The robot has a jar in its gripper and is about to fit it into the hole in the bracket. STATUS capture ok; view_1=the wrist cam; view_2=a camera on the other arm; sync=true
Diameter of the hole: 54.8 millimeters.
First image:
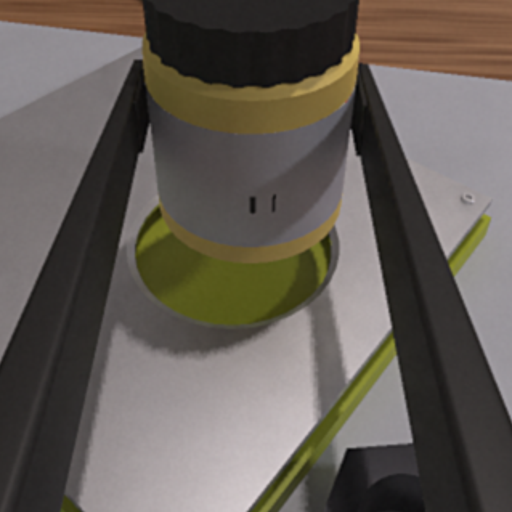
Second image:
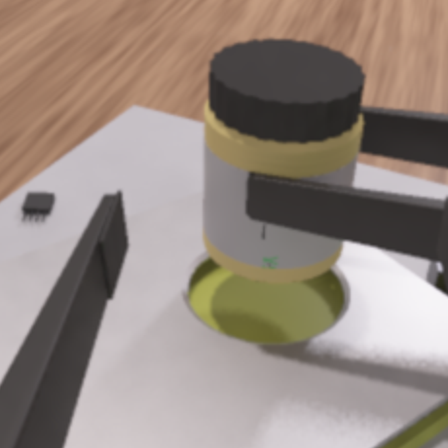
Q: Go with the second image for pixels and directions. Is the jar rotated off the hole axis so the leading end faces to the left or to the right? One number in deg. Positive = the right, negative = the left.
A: 0
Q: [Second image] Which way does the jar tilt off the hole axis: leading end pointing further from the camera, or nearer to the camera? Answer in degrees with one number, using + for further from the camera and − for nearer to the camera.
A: 1
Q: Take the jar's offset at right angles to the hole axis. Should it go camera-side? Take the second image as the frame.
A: Yes.
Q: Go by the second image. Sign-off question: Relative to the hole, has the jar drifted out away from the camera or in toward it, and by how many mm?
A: Out away from the camera, 4.4 mm
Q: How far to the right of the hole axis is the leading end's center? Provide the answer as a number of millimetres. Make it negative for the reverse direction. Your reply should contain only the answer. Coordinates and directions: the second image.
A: 0.9
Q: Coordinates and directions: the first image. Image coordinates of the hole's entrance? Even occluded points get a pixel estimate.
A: (233, 239)
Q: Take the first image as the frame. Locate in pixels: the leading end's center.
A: (250, 199)
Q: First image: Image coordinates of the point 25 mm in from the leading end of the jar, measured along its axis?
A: (250, 123)
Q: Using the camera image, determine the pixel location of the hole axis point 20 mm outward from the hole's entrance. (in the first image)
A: (233, 185)
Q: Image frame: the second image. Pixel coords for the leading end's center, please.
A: (273, 242)
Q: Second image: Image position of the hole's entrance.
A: (266, 286)
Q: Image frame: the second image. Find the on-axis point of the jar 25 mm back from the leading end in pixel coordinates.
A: (278, 179)
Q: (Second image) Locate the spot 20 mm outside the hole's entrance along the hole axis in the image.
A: (270, 239)
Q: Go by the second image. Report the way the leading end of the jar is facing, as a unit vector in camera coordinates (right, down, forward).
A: [-0.08, 0.78, 0.62]
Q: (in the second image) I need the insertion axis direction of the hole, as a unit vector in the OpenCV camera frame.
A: [-0.08, 0.79, 0.61]
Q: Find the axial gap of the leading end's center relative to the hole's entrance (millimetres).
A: 15.6
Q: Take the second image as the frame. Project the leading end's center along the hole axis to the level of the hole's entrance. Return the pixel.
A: (270, 278)
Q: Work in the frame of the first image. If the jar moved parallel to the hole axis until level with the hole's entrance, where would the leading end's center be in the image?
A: (249, 240)
